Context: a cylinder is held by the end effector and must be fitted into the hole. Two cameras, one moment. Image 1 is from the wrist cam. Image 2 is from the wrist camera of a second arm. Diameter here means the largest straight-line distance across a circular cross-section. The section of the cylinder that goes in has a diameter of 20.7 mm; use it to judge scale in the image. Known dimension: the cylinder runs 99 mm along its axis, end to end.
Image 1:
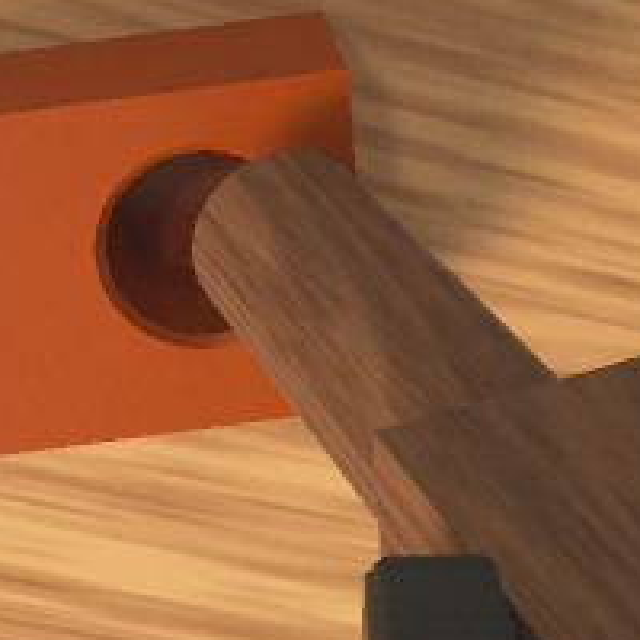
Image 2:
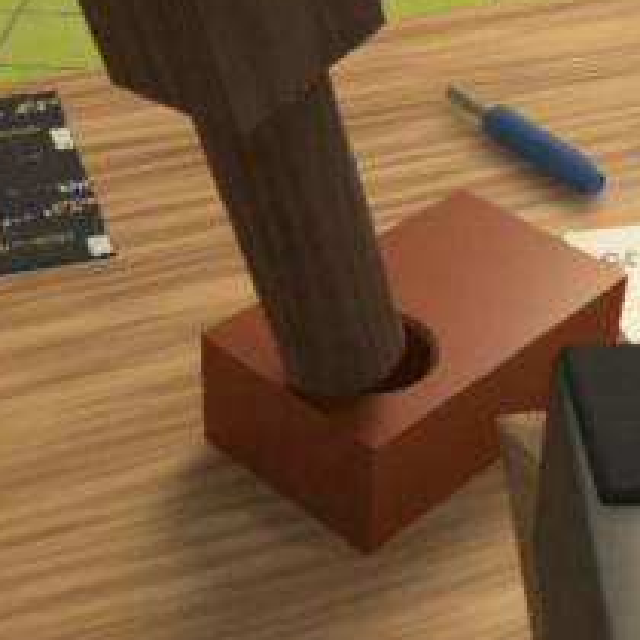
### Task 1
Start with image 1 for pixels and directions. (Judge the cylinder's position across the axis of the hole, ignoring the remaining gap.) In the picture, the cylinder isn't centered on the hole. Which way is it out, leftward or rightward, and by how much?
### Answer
Rightward, 8.2 mm
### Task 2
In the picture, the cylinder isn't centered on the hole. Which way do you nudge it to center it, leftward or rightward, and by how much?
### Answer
Leftward, 8.2 mm
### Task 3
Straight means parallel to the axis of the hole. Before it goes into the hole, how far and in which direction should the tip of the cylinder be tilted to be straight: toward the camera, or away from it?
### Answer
7° away from the camera
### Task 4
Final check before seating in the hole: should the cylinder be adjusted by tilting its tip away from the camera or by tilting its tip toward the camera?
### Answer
It should be adjusted by tilting its tip 7° away from the camera.
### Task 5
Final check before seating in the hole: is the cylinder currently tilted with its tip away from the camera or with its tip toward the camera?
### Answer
It is tilted with its tip 7° toward the camera.
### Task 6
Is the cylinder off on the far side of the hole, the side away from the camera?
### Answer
No
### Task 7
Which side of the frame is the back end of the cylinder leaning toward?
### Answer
Right
